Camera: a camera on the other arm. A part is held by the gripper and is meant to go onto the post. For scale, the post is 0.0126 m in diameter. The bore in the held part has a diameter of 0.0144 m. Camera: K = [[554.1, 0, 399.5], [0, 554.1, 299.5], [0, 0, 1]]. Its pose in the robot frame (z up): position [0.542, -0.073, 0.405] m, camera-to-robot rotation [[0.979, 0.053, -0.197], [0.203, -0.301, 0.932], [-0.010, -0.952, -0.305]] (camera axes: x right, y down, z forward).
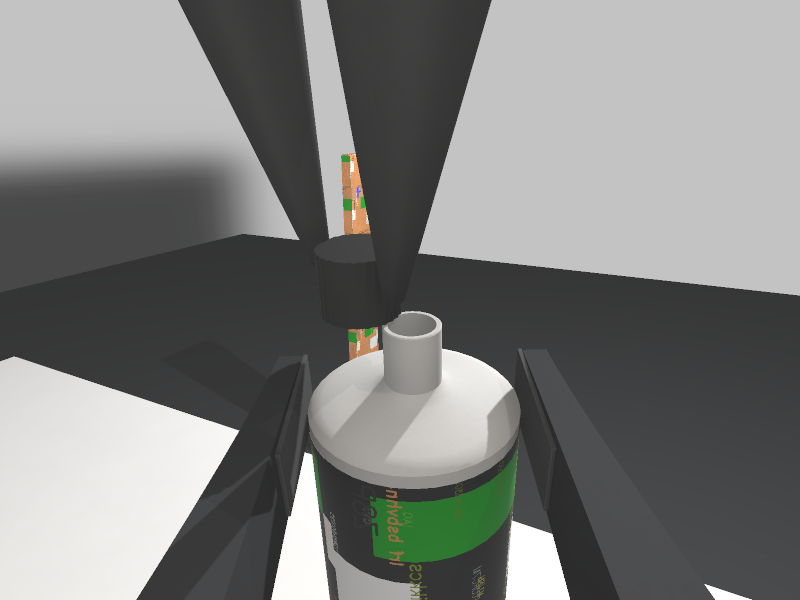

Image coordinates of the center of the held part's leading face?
(361, 309)

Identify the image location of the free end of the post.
(411, 324)

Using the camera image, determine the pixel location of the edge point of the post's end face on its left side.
(381, 325)

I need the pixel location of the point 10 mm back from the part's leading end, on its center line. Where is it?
(358, 268)

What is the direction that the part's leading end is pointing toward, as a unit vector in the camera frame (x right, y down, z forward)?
[0.03, 0.90, 0.43]

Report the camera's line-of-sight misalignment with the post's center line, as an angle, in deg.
62

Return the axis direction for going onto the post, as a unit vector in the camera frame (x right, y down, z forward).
[0.03, 0.90, 0.43]

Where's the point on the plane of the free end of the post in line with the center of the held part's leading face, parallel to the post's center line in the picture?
(361, 310)

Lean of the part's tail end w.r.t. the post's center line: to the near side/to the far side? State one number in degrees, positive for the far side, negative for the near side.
0

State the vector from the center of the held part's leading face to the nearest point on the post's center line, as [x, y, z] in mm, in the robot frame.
[12.2, -4.5, -0.8]

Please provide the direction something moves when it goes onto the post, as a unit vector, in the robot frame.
[-0.01, 0.14, -0.99]

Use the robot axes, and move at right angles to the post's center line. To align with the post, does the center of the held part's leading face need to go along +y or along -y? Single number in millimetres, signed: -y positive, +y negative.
4.5

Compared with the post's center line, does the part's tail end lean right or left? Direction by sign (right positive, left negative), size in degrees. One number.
0

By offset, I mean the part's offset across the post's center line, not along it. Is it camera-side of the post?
No.

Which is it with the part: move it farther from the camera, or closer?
Move it closer to the camera, 7.4 mm.

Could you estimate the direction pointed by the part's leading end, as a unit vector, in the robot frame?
[-0.01, 0.14, -0.99]
